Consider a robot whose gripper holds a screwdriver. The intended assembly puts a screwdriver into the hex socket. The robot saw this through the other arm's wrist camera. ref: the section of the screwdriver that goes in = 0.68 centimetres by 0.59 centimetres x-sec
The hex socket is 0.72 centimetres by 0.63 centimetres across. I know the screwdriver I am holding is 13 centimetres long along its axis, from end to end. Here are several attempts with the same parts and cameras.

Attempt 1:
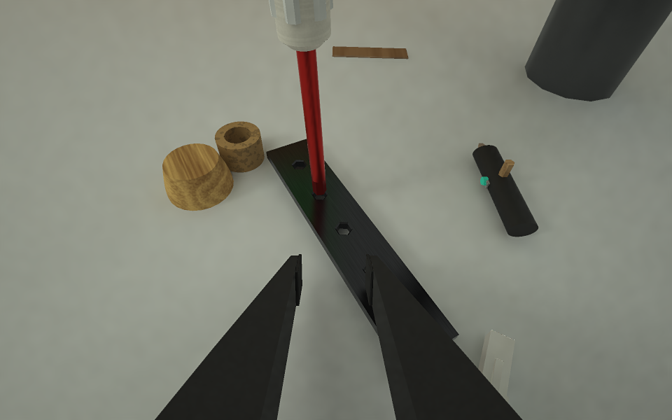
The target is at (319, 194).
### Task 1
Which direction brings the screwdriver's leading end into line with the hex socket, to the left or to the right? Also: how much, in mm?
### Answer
0.1 mm left
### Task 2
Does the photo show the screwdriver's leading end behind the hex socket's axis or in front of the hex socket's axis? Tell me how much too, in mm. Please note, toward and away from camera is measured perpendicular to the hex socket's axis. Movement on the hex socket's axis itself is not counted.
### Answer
0.0 mm
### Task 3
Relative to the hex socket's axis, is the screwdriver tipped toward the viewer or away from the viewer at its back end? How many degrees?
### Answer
1° toward

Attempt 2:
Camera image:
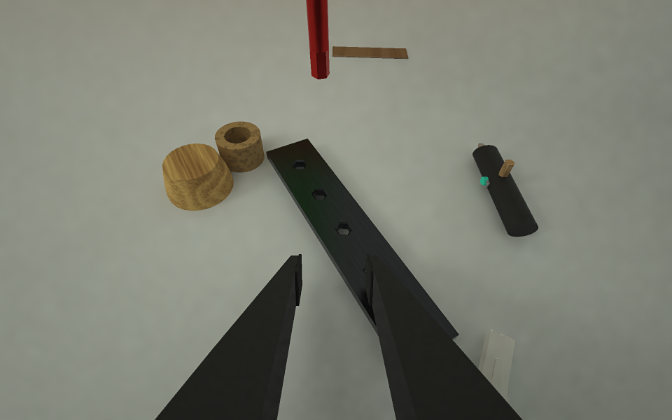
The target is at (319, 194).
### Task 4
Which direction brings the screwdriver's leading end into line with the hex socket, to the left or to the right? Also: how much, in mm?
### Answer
1.2 mm left
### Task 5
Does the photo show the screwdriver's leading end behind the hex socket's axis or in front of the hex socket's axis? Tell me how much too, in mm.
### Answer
0.6 mm behind
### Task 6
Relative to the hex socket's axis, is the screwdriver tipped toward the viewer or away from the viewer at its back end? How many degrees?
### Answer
1° away

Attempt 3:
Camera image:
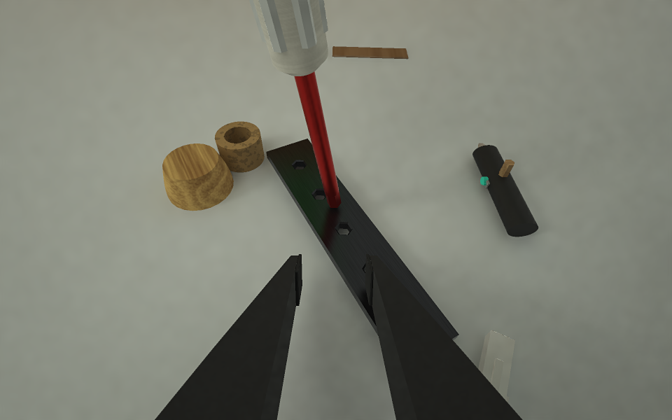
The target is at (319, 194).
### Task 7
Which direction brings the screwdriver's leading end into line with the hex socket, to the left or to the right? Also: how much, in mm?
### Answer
7.4 mm left
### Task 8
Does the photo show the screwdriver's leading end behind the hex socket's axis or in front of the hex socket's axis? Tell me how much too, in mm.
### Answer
8.1 mm in front
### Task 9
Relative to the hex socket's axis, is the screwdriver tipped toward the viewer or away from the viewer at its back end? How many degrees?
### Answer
5° toward

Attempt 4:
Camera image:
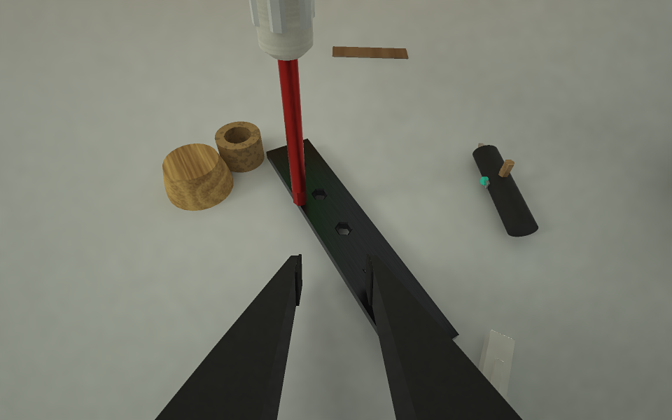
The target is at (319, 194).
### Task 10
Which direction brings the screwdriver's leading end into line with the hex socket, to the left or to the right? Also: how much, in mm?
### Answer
10.1 mm right
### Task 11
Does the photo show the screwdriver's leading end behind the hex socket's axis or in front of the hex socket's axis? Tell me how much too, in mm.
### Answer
5.2 mm in front
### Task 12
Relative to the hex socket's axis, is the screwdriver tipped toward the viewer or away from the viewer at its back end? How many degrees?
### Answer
0°

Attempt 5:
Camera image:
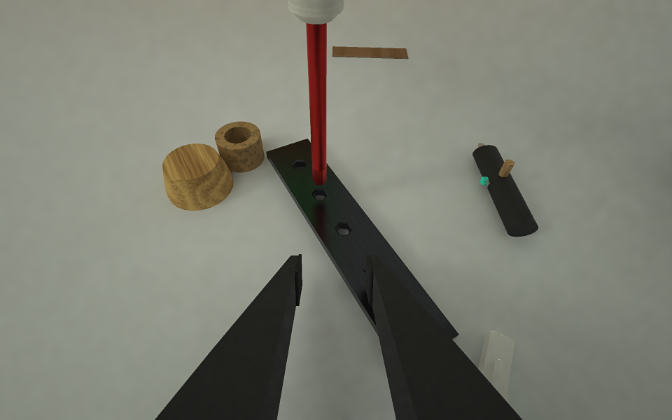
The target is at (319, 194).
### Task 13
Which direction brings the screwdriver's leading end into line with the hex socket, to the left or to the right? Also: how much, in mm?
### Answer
0.0 mm
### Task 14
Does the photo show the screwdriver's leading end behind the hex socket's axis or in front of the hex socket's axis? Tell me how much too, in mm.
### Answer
0.0 mm
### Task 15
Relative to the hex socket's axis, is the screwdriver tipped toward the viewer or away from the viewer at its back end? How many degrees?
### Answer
0°

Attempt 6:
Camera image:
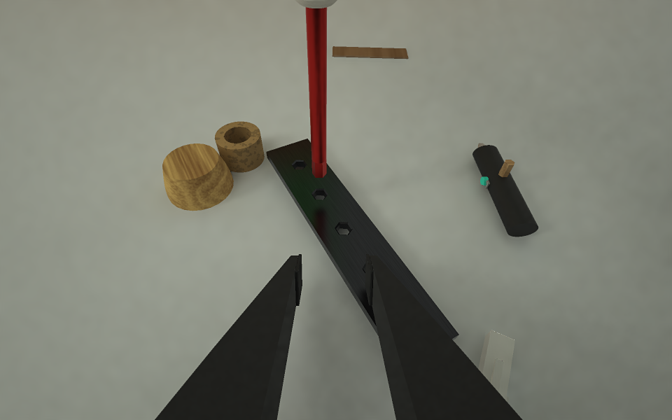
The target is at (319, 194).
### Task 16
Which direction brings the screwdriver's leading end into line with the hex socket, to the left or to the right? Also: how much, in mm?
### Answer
0.0 mm
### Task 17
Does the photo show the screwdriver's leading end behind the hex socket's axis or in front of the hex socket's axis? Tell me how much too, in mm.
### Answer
0.1 mm behind
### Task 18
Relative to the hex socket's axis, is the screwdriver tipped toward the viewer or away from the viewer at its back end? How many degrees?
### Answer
0°

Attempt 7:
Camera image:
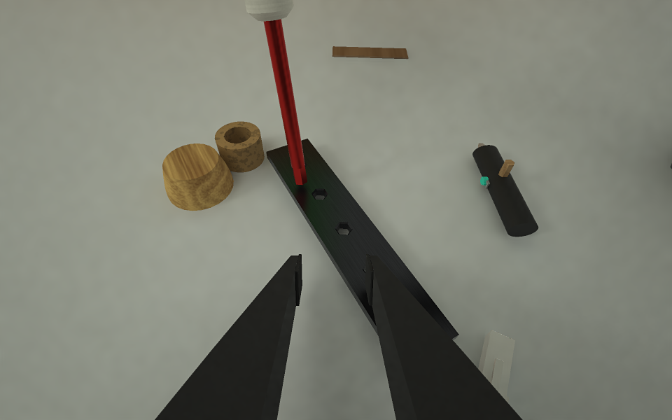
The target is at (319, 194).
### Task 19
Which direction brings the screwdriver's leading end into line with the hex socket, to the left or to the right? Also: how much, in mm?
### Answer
9.2 mm right
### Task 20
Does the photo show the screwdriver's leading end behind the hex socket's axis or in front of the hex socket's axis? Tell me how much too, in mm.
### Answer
6.3 mm behind
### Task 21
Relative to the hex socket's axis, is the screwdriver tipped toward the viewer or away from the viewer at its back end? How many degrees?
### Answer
12° away

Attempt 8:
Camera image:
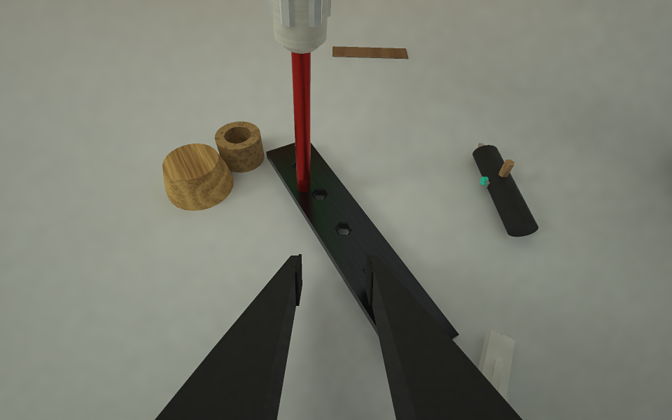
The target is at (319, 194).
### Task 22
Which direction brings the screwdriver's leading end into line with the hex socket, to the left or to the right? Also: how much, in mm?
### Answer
8.1 mm right
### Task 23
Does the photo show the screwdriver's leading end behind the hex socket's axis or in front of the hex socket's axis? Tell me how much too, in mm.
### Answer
4.1 mm behind
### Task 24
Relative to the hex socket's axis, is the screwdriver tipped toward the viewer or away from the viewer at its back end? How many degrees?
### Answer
2° toward
